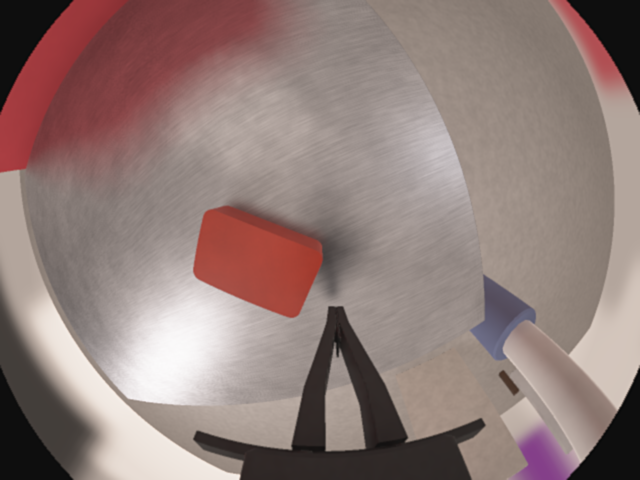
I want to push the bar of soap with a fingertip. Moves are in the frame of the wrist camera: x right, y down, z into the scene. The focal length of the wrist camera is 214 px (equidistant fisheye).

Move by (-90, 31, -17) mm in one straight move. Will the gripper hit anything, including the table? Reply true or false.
false

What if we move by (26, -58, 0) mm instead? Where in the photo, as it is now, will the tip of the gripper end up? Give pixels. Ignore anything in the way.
(369, 243)
